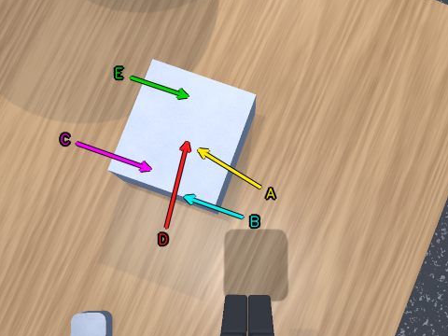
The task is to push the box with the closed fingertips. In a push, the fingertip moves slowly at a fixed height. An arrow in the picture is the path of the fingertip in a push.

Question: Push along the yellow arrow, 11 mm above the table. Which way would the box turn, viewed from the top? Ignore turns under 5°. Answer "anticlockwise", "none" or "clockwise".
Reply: none
